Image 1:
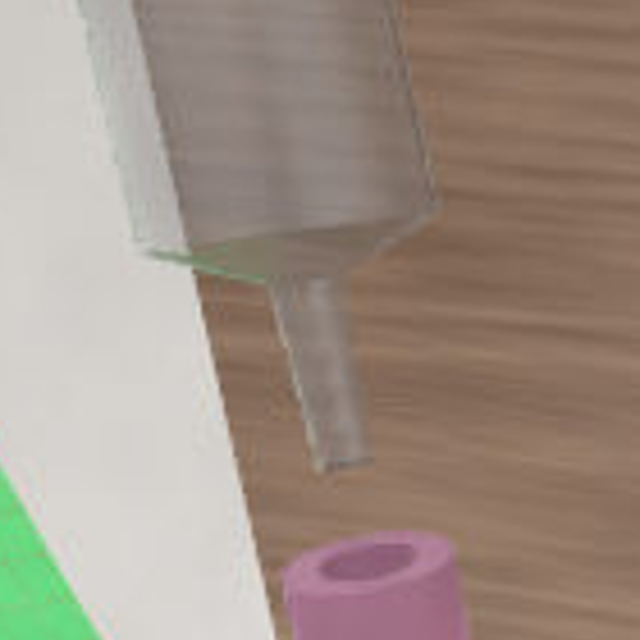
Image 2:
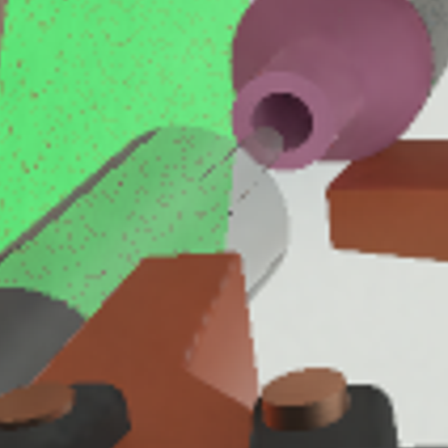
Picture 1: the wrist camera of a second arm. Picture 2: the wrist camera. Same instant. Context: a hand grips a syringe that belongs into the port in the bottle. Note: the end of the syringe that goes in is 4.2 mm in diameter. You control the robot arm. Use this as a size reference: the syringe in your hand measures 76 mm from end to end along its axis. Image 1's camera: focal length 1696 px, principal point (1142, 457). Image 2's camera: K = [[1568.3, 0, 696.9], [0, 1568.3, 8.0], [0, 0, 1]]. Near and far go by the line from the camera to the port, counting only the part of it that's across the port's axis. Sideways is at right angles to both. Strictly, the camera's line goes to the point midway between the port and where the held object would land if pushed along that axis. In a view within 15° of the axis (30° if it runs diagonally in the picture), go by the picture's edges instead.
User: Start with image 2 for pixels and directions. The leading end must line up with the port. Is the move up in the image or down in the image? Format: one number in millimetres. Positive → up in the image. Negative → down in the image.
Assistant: -0.1

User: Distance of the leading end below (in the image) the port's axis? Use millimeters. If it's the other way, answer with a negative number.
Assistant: -0.1

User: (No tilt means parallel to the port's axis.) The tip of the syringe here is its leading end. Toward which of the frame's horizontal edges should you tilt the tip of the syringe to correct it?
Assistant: Toward the bottom edge

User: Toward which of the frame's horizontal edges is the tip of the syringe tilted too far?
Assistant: Toward the top edge

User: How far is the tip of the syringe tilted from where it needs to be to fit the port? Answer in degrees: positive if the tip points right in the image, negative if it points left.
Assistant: +9°

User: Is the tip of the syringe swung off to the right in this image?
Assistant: Yes.

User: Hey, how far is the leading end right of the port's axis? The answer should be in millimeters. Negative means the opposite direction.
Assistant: 0.4

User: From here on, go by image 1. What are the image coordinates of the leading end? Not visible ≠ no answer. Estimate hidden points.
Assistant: (347, 464)

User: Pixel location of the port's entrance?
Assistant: (369, 561)

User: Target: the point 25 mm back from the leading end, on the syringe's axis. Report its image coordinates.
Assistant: (257, 72)

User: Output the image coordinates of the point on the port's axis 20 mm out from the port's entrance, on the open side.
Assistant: (310, 265)

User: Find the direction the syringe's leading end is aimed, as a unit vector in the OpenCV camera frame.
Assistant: [0.14, 0.97, 0.17]

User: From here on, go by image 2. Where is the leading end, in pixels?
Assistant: (267, 142)

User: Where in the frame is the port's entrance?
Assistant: (282, 121)

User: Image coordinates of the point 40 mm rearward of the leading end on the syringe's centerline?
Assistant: (41, 370)

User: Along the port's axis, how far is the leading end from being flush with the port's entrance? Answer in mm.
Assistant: 7.0 mm

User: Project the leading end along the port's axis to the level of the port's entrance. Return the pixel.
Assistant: (286, 121)

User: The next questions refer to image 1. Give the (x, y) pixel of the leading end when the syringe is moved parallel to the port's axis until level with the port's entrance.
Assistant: (367, 563)
